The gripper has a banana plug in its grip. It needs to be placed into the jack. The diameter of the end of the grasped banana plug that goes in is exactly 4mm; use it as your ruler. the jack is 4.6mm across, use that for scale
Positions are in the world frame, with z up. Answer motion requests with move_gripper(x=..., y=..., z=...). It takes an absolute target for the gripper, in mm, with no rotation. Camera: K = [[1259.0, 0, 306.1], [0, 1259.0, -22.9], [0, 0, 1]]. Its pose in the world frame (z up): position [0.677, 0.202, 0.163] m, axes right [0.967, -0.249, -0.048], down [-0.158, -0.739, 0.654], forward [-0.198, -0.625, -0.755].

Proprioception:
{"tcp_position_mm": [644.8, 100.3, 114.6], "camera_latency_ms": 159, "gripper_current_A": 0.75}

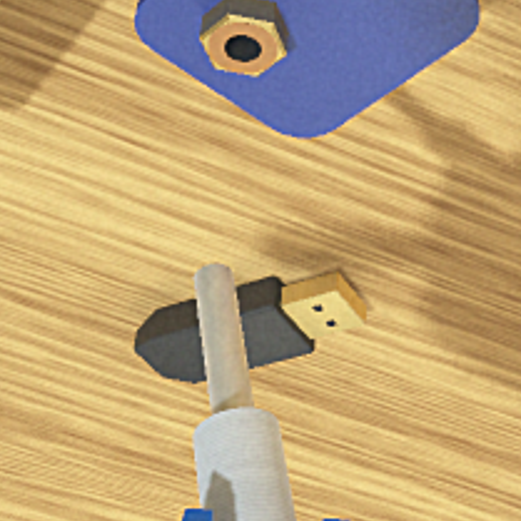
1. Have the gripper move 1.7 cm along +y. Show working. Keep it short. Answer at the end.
Now at [644.8, 100.3, 114.6]
Move by [0.0, 17.0, 0.0]
x: 644.8 + 0.0 = 644.8
y: 100.3 + 17.0 = 117.3
z: 114.6 + 0.0 = 114.6
=> move_gripper(x=644.8, y=117.3, z=114.6)
